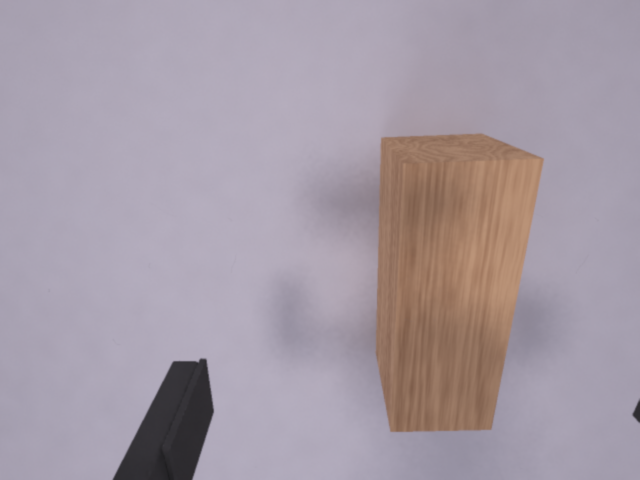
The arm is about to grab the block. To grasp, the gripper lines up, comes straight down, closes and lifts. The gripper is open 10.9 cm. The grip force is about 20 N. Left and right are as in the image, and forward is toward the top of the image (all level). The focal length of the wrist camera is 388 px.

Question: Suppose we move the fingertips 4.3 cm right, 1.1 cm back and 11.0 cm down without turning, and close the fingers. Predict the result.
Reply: It's held firmly, and lifts cleanly.

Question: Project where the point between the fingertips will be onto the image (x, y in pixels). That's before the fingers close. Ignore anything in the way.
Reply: [455, 244]
